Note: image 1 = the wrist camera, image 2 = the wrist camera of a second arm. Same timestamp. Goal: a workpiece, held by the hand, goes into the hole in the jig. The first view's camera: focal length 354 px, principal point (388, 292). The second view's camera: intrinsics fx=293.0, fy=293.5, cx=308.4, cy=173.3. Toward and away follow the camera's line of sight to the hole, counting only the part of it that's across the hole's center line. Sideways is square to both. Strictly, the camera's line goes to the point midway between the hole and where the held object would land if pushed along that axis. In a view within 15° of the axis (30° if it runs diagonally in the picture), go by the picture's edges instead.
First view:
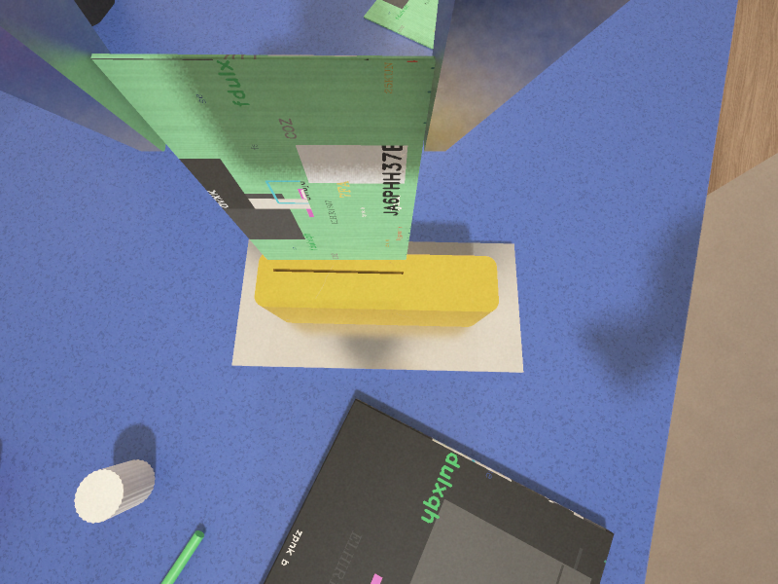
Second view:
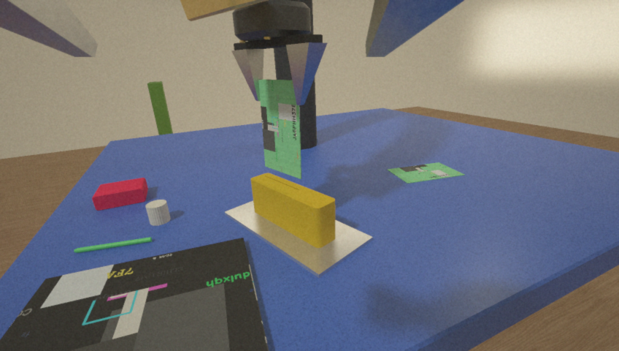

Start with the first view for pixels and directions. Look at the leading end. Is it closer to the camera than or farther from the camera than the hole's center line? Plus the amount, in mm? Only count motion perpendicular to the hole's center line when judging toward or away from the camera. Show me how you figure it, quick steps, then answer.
The first view: leading end at (336, 258), hole at (338, 271)
The second view: leading end at (282, 172), hole at (281, 182)
Let g be the gap along the axis, d the offset away from the first view's camera, and s the offset to the right in the first view
s ≈ 1.4 mm
In the first view it looks 4.6 mm out along the axis: 0.34 g + 0.94 d - 0.01 s = 4.6
In the second view it looks 9.7 mm out along the axis: 0.93 g + 0.33 d - 0.18 s = 9.7
Solving: g = 10.3 mm, d = 1.2 mm
Answer: Farther, 1.2 mm
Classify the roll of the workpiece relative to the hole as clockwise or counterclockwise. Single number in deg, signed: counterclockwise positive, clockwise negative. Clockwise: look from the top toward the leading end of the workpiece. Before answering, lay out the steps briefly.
Across its leading end, its midline runs from (271, 258) to (402, 259)
Matched to the hole, that would run from (271, 257) to (402, 260)
So it's rolled about 1° counterclockwise
Answer: 1
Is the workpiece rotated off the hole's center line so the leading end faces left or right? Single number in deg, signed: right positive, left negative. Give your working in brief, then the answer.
Leading end at (336, 258)
50 mm back along its center line: (310, 186)
If it were straight, that would be at (308, 190)
The difference has a component of 3.3 px right
At about 3.95 px/mm, that's 3.3 / 3.95 = 0.8 mm
Its top leans asin(0.8 / 50) = 1° that way, so its leading end points left
Answer: -1
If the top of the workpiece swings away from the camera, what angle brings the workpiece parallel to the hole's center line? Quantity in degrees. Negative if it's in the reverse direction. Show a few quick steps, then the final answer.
Leading end at (336, 258)
50 mm back along its center line: (310, 186)
If it were straight, that would be at (308, 190)
The difference has a component of 3.3 px farther from the camera
At about 3.49 px/mm, that's 3.3 / 3.49 = 0.9 mm
Its top leans asin(0.9 / 50) = 1° that way, so its leading end points closer to the camera
Answer: -1
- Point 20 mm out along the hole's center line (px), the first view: (330, 254)
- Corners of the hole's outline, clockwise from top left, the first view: (275, 268), (400, 271), (400, 274), (275, 271)
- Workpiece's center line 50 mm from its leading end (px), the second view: (279, 121)
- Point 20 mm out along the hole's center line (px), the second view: (279, 163)
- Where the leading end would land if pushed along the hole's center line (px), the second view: (283, 182)
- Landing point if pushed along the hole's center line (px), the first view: (340, 267)
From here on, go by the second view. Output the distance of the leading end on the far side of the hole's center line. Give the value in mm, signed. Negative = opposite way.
0.4
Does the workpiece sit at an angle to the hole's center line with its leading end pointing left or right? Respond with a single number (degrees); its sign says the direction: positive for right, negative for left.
-1
